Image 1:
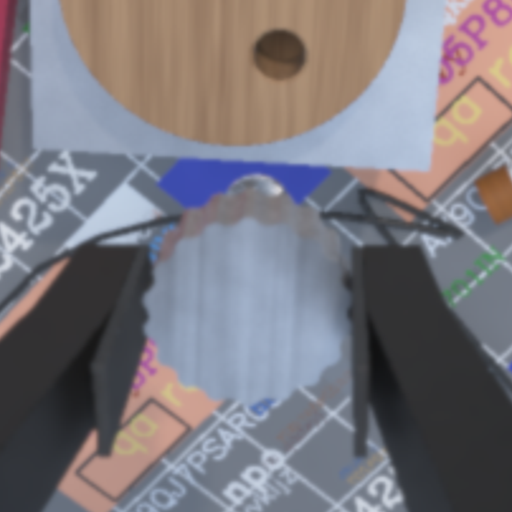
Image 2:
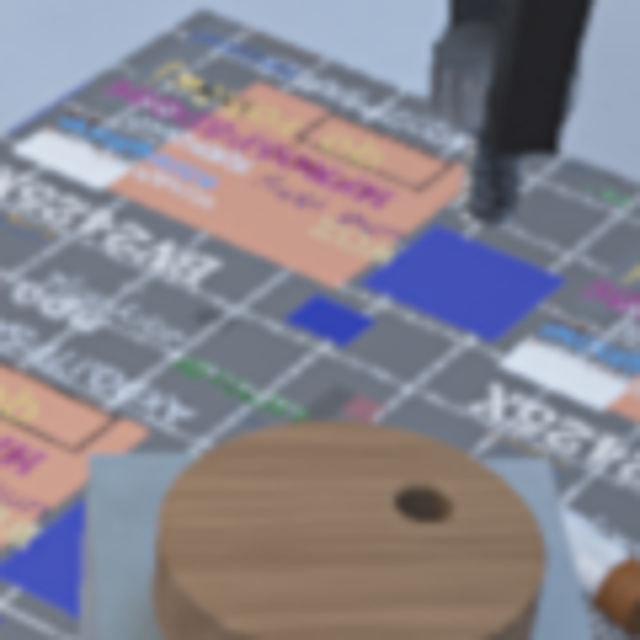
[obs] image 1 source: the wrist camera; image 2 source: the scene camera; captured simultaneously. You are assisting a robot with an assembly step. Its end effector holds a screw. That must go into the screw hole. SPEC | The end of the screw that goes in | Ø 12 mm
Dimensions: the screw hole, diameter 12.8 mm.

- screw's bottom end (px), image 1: [256, 205]
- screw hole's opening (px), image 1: [279, 56]
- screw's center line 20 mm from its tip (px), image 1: [252, 262]
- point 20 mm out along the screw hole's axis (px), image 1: [274, 83]
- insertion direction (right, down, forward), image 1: [0.00, -0.26, 0.96]
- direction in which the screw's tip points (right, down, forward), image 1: [-0.04, -0.25, 0.97]
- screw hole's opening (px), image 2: [425, 502]
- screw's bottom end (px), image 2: [487, 212]
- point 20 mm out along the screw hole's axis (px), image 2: [436, 426]
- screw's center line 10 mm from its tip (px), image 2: [493, 167]
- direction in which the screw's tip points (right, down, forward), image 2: [-0.03, 0.76, 0.65]
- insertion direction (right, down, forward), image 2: [-0.05, 0.73, 0.68]
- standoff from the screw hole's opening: 72.2 mm
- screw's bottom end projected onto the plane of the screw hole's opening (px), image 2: [442, 502]
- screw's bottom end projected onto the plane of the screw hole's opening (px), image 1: [279, 71]
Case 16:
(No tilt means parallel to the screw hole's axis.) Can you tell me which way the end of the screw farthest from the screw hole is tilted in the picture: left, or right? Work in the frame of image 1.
Right
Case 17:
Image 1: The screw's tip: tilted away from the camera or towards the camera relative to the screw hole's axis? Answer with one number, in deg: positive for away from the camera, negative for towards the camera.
1
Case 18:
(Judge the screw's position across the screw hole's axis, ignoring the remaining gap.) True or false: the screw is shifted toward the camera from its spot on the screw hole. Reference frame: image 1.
False
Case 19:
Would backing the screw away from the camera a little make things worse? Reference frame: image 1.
Yes
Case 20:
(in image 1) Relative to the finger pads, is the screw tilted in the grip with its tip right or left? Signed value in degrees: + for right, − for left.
-2
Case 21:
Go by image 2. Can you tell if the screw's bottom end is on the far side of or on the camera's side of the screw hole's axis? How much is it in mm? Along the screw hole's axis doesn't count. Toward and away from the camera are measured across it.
0.9 mm to the far side
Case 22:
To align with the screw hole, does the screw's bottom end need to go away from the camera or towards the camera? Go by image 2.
towards
